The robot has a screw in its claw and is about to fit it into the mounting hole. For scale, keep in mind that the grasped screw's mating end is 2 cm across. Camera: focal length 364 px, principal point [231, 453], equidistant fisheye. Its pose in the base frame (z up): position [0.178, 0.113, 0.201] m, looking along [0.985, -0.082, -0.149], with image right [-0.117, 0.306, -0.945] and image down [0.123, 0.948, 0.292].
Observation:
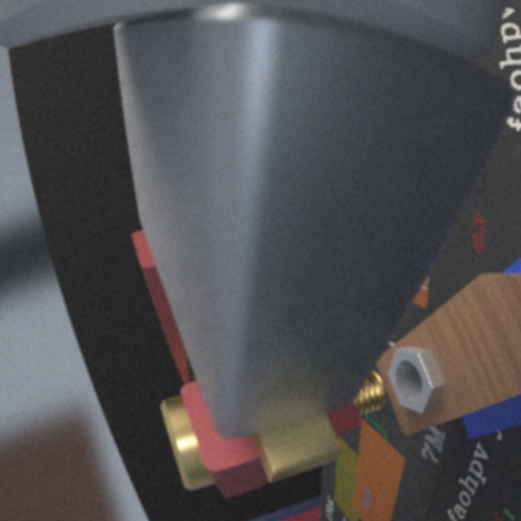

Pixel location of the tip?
[374, 389]
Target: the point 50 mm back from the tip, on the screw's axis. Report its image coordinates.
[277, 416]
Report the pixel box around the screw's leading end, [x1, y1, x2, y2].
[363, 370, 385, 407]
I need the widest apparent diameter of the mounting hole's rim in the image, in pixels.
42 px
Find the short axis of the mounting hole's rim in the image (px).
25 px
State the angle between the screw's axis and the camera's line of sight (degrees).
57.2 deg
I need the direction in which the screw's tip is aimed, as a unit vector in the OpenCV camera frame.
[0.95, -0.29, 0.15]
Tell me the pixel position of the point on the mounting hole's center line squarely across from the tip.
[373, 390]
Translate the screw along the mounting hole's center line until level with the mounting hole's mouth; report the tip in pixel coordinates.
[409, 379]
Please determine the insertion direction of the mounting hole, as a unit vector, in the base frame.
[0.00, 0.00, -1.00]
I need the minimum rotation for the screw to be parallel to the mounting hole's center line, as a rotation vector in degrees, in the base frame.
[0, 0, 0]
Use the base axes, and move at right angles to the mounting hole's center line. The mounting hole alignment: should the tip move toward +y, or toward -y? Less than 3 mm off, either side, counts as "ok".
ok
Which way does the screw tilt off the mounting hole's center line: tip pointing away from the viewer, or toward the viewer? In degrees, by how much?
Toward, 0.1 deg
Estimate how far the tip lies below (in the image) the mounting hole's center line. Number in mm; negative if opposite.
-0.6
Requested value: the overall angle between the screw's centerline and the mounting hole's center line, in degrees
0.3 deg
